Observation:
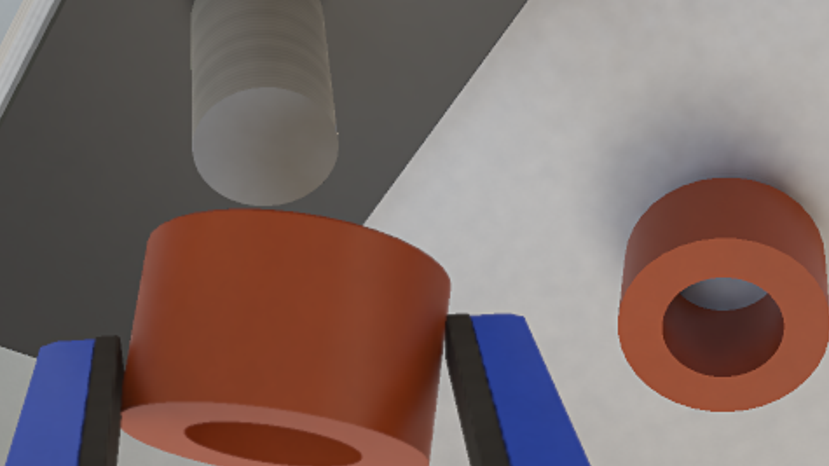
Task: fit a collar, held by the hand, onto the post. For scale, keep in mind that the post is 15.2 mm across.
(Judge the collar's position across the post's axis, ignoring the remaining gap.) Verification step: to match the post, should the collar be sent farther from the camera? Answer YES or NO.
YES
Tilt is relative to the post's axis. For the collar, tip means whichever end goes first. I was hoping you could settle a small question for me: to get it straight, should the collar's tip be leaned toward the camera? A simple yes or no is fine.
No
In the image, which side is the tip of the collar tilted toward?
Right
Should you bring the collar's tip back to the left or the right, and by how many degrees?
The left, 12°
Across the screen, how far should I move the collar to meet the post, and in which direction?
2.5 mm to the left
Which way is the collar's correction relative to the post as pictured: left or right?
Left
